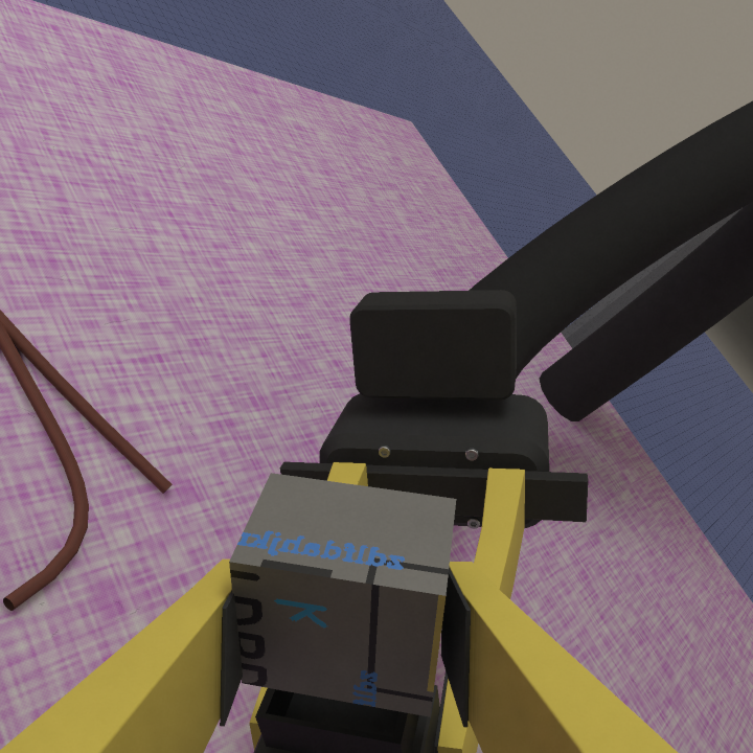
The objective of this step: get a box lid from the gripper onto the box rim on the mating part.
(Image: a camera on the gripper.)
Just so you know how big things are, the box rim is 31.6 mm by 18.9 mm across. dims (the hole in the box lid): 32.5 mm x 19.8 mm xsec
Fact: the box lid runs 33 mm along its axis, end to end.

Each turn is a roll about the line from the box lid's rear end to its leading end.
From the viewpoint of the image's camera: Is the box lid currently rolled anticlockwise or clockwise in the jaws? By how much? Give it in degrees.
clockwise, 11°

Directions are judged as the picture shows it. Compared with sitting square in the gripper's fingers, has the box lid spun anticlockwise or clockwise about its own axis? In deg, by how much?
clockwise, 11°

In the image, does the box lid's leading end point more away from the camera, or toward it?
away

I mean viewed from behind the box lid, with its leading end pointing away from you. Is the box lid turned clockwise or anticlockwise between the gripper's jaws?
clockwise
